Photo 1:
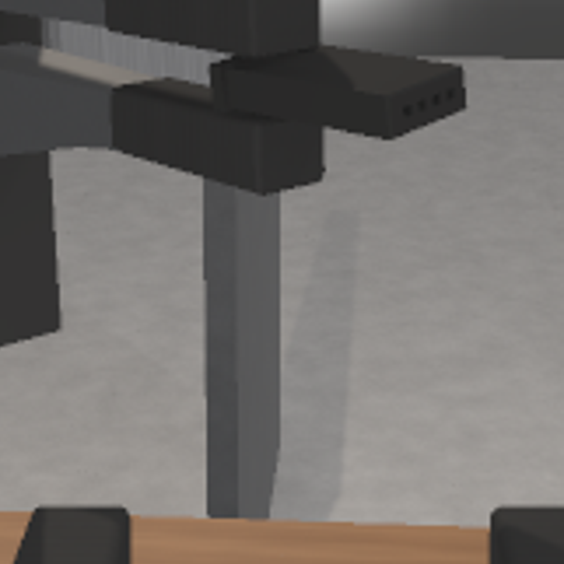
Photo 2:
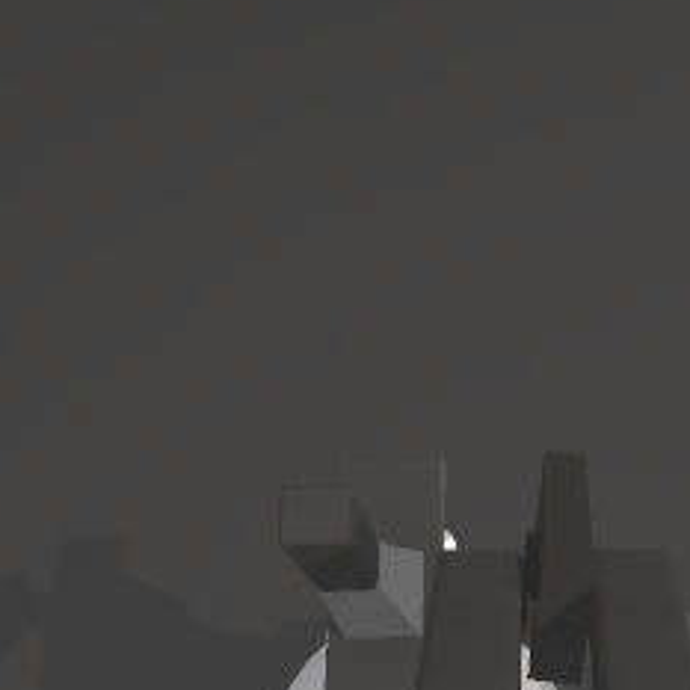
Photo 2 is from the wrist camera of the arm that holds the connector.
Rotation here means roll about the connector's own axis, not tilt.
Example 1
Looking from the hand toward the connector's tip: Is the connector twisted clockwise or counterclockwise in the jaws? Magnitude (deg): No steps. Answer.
Clockwise, 7°
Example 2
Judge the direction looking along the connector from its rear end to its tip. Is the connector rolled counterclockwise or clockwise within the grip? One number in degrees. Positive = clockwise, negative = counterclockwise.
7
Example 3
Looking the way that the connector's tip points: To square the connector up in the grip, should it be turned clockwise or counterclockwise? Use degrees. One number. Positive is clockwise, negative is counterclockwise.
-7
